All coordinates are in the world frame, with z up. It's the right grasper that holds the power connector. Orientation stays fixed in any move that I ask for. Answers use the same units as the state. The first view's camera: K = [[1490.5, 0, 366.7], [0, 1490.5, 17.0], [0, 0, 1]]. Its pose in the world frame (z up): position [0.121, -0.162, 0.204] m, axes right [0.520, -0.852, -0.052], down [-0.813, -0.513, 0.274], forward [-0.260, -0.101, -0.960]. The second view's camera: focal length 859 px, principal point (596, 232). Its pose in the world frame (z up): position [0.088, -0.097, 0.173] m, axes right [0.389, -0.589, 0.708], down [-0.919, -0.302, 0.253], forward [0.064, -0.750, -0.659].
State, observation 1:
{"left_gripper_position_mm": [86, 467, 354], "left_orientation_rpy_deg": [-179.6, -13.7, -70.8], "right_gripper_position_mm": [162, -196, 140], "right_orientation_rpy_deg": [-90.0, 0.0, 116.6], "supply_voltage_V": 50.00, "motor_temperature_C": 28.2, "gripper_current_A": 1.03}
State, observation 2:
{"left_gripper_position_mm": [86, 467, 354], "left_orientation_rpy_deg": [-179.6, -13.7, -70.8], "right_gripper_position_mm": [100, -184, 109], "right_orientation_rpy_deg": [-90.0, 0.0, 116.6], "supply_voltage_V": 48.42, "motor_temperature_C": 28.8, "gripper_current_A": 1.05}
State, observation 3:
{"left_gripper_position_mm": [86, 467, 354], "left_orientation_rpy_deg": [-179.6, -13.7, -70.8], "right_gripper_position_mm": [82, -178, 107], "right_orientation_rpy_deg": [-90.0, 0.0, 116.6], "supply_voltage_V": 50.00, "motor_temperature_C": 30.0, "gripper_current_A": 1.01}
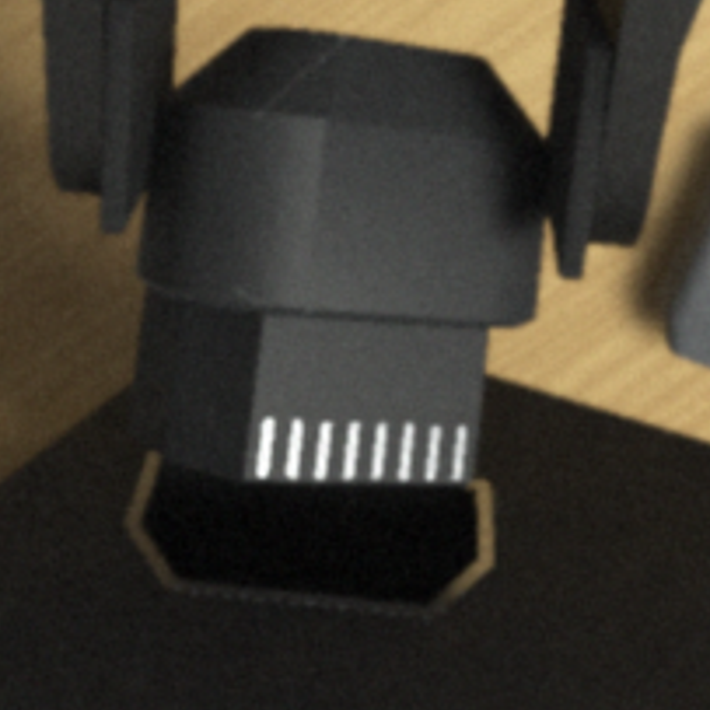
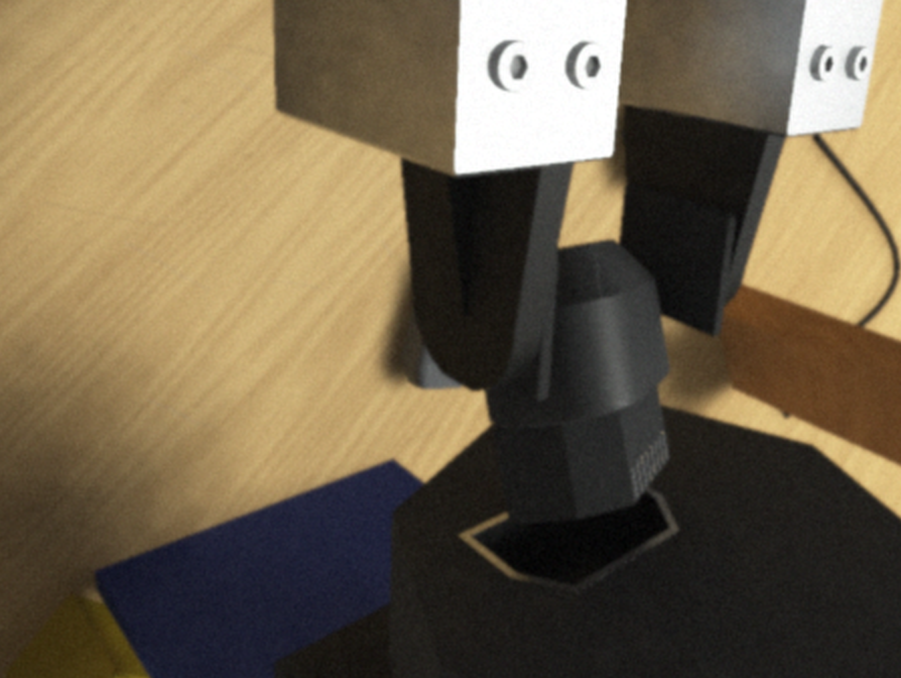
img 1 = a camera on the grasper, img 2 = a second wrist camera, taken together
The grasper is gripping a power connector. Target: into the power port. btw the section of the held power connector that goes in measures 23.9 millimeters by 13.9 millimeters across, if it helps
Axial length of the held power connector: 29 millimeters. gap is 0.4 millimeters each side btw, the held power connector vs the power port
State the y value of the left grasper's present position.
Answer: 467
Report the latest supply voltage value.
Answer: 50.00 V
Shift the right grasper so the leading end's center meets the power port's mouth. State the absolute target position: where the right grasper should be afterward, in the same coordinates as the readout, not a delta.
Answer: [76, -181, 105]
